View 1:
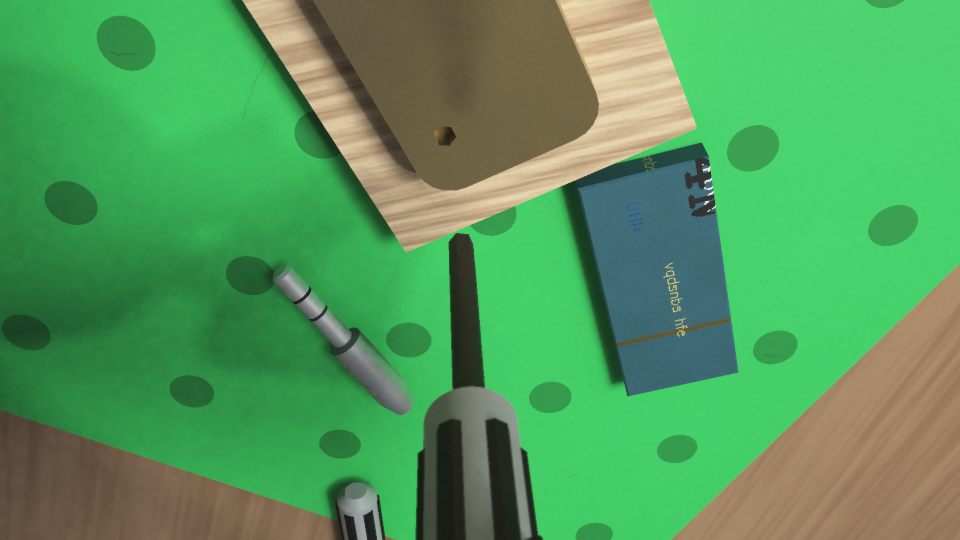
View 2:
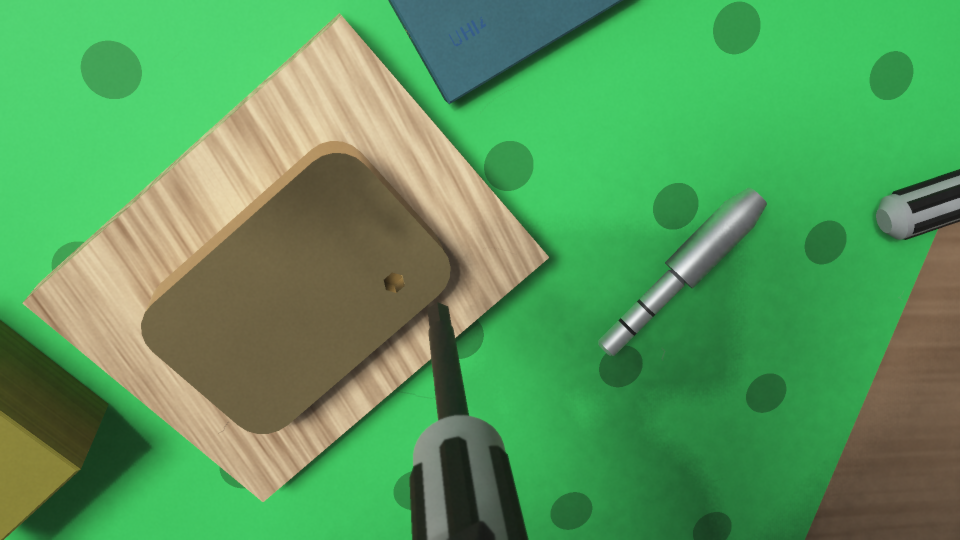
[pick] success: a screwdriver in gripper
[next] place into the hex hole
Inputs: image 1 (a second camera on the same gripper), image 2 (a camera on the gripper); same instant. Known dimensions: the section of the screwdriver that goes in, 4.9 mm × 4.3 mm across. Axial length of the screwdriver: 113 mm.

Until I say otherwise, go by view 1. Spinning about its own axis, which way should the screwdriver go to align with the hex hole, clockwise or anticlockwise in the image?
It should go anticlockwise.
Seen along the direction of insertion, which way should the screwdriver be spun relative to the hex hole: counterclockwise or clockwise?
It should be spun counterclockwise.
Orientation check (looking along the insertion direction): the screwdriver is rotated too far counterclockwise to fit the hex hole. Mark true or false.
False
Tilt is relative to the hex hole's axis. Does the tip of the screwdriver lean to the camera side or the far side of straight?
It leans to the far side, by 5°.
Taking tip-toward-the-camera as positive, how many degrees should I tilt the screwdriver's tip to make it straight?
5 degrees
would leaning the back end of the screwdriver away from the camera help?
yes
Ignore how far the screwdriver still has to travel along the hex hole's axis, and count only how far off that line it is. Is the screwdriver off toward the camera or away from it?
away
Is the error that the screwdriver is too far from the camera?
Yes
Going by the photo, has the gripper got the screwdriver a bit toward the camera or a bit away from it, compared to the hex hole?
A bit away from the camera, 6.6 mm.
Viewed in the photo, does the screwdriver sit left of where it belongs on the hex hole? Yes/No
No
